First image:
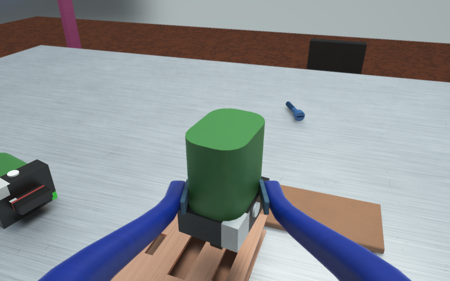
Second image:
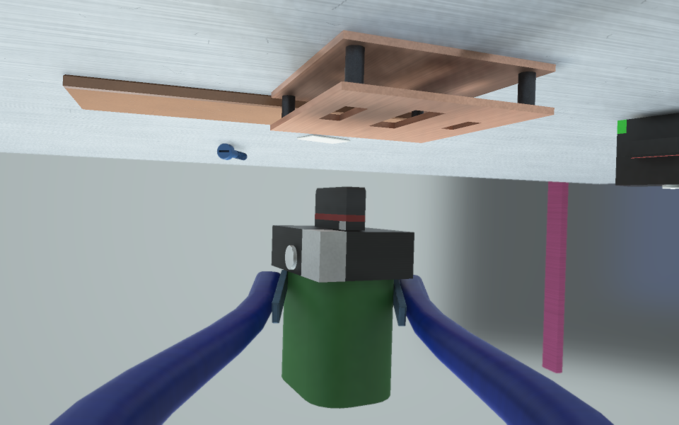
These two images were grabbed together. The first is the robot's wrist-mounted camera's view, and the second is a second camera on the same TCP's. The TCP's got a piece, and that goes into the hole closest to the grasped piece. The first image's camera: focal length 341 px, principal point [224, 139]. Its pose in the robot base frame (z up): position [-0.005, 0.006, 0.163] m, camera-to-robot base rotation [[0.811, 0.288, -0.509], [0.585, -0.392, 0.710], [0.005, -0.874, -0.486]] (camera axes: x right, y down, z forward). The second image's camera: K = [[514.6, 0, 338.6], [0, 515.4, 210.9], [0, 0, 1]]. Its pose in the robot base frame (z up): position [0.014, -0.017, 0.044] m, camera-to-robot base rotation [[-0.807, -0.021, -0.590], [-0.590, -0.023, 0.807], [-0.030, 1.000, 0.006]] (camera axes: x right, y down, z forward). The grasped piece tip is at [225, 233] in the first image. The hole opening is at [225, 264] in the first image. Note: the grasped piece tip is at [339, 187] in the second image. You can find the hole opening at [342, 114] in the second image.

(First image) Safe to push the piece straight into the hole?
Not yet. Turn the piece 5° counterclockwise, as seen from its tail end. Then guide it straight in.
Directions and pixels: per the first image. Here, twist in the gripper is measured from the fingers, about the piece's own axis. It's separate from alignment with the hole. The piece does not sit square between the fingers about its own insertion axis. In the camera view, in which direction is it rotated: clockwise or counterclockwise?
Clockwise
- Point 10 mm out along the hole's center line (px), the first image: [225, 251]
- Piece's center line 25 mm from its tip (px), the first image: [226, 194]
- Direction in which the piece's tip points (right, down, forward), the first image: [0.00, 0.87, 0.49]
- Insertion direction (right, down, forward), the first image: [-0.01, 0.87, 0.49]
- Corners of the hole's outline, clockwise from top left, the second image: [318, 118], [345, 106], [368, 108], [339, 120]
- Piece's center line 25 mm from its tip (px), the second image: [337, 268]
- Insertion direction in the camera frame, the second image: [0.03, -1.00, -0.01]
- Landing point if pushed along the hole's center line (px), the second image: [341, 114]
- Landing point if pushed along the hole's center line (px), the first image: [225, 264]
